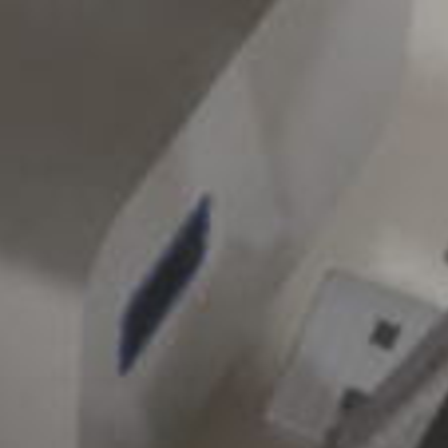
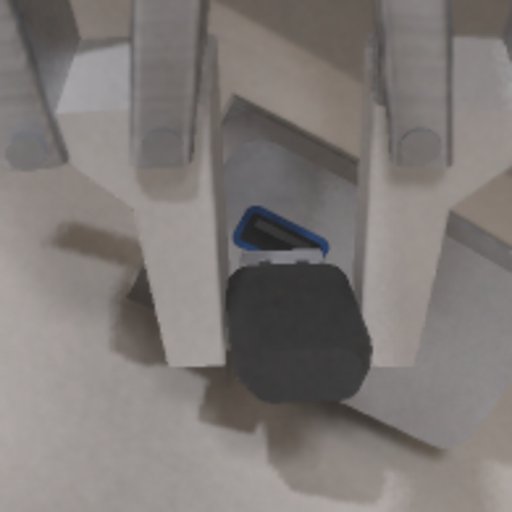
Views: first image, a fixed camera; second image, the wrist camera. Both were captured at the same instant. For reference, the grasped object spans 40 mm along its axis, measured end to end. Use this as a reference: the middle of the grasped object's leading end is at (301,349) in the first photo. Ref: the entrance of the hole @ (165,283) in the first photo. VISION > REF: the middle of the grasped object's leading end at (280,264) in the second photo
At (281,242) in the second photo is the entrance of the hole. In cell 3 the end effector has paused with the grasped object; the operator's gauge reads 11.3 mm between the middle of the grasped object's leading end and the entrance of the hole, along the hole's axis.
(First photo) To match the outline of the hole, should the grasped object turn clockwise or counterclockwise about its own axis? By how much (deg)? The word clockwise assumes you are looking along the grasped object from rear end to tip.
clockwise, 30°
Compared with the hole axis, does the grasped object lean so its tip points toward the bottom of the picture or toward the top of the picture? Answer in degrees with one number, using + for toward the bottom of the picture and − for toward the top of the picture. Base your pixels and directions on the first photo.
-2
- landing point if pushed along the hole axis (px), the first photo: (157,297)
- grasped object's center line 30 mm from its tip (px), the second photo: (299,342)
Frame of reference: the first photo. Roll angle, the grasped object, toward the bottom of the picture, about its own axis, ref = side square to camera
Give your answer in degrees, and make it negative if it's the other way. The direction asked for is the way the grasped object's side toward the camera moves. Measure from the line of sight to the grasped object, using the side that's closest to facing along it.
-14
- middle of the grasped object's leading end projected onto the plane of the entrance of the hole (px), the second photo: (272,239)
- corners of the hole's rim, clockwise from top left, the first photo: (204,204), (200,257), (125,364), (128,311)
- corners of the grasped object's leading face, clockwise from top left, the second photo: (240,251), (320,248), (320,277), (240,279)
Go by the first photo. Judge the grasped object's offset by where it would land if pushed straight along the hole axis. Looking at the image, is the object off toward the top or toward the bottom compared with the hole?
It's off toward the bottom of the image.
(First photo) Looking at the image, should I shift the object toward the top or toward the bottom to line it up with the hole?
Shift it toward the top of the image.
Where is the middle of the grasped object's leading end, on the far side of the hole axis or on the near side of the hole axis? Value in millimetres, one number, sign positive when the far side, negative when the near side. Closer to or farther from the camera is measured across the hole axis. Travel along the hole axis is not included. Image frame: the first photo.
-0.7
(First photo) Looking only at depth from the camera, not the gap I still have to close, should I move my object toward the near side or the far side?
Toward the far side.
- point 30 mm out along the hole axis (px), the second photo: (305,314)
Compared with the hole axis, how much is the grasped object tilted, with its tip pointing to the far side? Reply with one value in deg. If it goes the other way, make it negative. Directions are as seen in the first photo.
+2
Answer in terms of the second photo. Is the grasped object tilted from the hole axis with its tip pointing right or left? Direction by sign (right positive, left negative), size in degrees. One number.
+1
